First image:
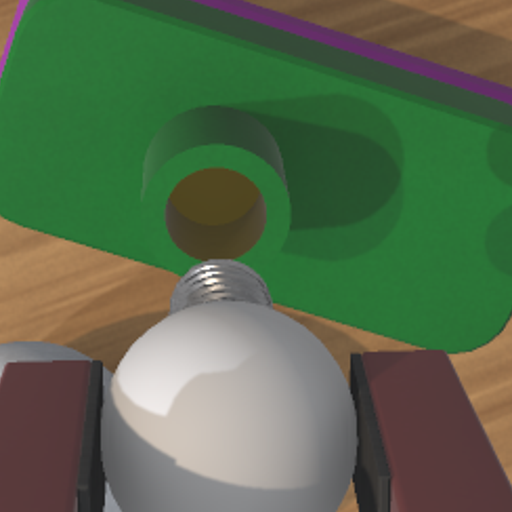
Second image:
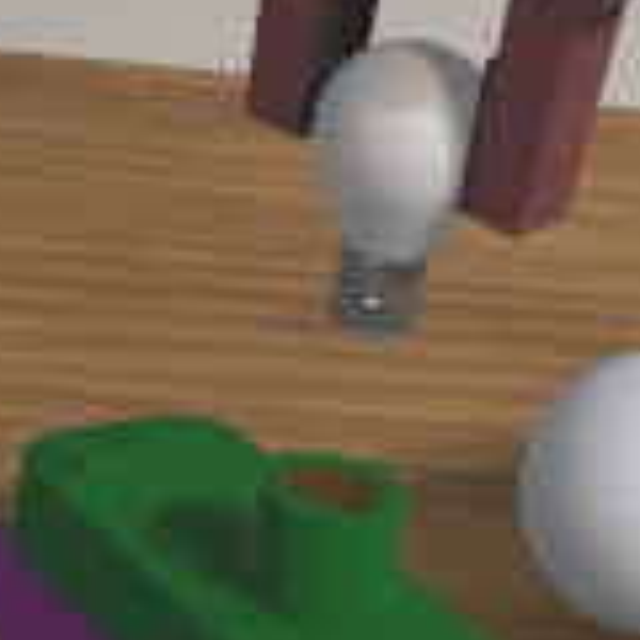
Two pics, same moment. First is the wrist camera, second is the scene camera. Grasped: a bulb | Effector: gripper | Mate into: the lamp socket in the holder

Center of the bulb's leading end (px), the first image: (220, 304)
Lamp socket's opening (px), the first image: (215, 215)
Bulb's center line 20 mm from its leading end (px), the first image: (226, 395)
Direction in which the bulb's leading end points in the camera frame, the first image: [-0.02, -0.25, 0.97]
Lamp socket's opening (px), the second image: (333, 487)
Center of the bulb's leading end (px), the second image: (370, 323)
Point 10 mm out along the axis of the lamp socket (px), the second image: (347, 418)
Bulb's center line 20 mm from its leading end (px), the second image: (398, 183)
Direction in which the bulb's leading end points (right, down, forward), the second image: [-0.18, 0.96, 0.23]
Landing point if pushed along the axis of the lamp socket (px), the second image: (337, 485)
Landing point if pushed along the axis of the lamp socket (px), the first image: (215, 220)
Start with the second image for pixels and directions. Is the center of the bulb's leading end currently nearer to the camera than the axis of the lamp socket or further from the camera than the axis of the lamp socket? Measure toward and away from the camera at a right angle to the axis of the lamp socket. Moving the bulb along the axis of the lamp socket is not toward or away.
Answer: Further
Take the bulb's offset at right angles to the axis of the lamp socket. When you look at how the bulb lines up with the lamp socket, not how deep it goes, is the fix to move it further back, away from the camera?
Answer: No
